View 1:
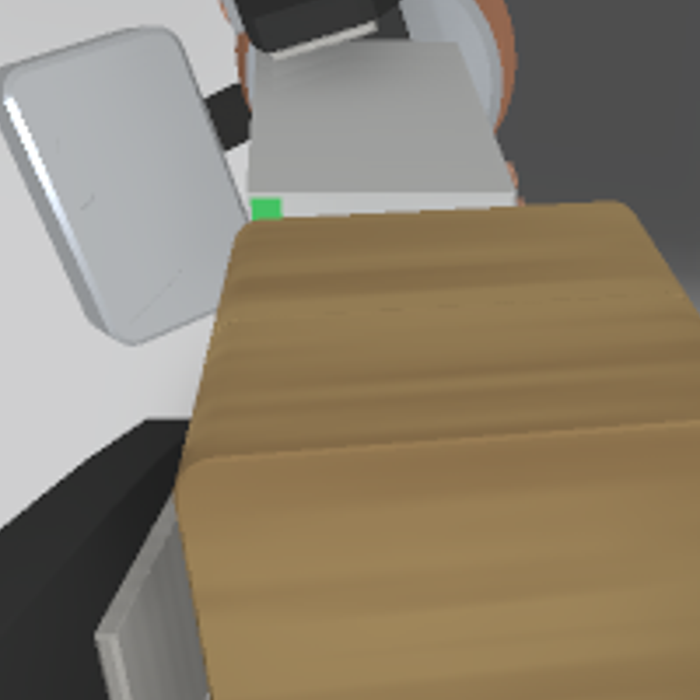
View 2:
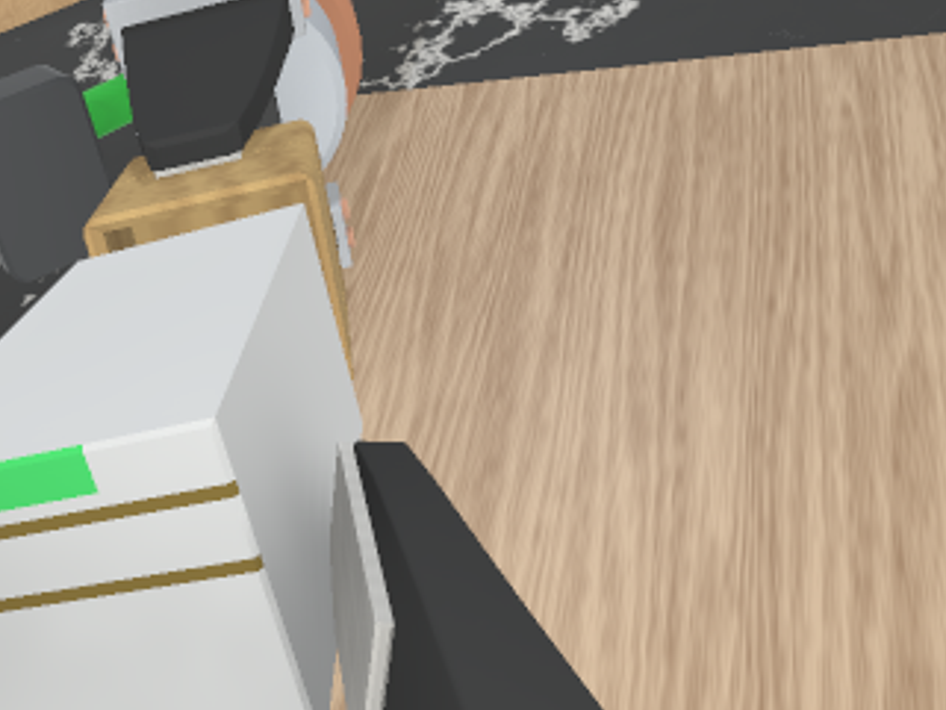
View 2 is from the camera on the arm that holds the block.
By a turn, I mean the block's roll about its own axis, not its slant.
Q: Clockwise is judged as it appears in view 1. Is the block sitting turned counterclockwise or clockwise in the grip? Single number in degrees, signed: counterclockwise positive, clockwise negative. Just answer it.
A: -18
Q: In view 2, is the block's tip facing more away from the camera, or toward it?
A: away
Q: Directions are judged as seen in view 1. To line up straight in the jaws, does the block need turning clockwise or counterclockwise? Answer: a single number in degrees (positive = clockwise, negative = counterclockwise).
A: -18
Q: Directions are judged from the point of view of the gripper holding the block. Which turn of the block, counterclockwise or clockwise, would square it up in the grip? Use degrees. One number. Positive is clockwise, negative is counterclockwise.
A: 18
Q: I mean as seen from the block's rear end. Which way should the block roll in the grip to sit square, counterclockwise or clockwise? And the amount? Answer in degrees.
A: clockwise, 18°
